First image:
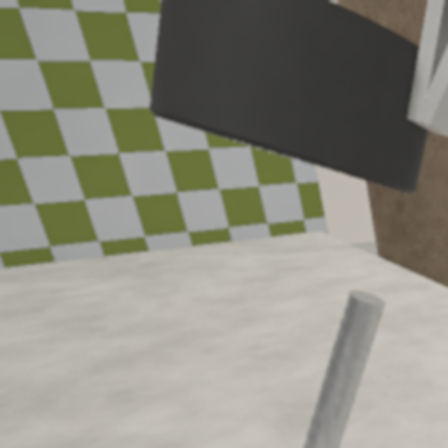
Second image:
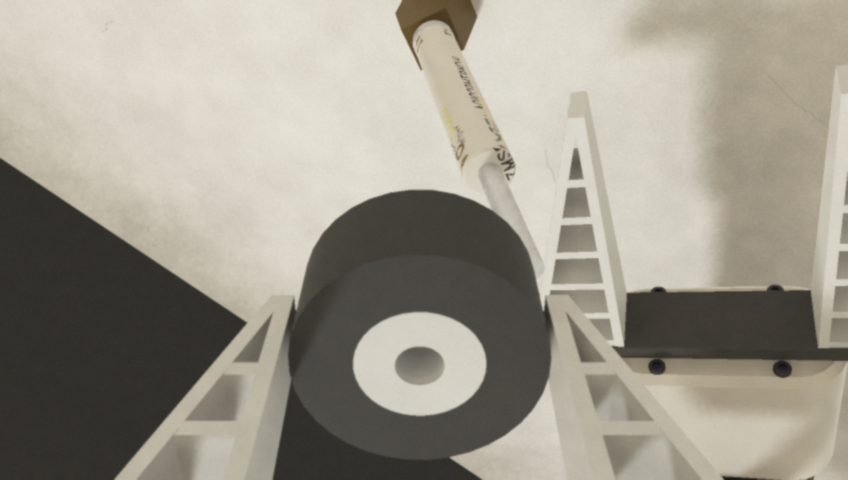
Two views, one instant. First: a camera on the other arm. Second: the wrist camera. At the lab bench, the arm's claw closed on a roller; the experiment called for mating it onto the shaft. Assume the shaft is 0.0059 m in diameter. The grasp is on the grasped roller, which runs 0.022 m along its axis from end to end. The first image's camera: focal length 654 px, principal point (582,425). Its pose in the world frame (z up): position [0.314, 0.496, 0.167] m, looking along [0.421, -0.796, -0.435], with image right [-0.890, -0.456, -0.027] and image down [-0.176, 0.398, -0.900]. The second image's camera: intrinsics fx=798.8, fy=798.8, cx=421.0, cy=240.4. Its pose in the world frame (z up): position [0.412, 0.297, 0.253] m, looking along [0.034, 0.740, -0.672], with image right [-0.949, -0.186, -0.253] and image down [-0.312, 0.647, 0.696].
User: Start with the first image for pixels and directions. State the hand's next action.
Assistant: Tilt the roller's back end 5° to the right and 8° nearer to the camera, pivoting on its leading end. Shift the roller 16.8 mm to the right and 20.7 mm nearer to the camera. Then push it straight on.
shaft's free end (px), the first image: (367,297)
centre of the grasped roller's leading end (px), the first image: (293,158)
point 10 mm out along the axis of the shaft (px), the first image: (385,240)
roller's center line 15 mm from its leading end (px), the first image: (308,66)
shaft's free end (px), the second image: (530,269)
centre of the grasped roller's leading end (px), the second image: (419,289)
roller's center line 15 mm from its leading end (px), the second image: (419,340)
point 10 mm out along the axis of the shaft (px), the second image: (544,300)
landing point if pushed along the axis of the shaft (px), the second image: (409,246)
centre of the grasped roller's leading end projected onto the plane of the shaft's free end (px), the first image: (274,233)

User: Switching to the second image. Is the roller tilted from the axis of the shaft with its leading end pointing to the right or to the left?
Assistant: right

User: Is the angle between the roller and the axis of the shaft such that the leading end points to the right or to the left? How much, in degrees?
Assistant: 7° right

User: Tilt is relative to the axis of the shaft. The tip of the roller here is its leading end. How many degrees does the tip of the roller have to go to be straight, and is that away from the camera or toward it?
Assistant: 7°, toward the camera
